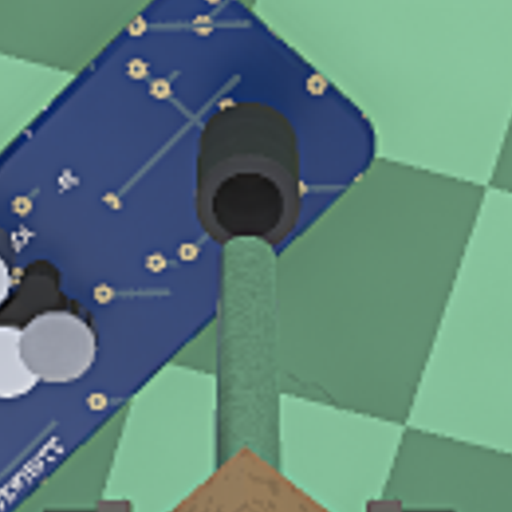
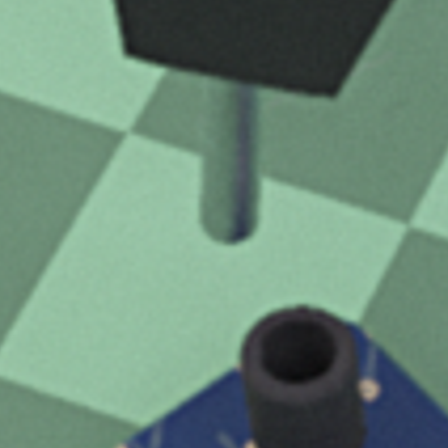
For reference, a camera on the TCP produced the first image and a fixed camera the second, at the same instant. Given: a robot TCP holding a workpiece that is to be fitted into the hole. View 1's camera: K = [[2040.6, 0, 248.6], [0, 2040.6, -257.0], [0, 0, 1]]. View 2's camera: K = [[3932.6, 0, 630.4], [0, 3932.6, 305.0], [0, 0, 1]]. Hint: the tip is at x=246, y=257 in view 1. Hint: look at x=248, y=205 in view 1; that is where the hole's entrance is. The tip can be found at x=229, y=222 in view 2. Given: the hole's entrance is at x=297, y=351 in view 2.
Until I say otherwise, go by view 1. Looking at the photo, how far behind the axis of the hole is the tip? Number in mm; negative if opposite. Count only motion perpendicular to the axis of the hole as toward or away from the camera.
-4.0

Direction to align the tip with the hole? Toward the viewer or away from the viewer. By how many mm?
away, 4.0 mm

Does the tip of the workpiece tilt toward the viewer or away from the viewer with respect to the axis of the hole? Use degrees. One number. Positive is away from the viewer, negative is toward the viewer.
-7
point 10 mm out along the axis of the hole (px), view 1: x=248, y=255
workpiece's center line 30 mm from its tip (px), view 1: x=248, y=502
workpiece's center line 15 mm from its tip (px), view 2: x=233, y=111
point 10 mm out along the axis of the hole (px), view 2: x=287, y=283
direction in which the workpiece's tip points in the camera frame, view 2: [-0.11, 0.55, 0.83]
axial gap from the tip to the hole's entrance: 18.2 mm
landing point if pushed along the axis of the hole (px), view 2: x=249, y=348
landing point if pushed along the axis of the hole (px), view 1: x=247, y=165

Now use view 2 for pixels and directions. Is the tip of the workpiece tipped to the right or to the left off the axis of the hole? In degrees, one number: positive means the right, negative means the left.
-6

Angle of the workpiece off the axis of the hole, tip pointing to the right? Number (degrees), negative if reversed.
-6
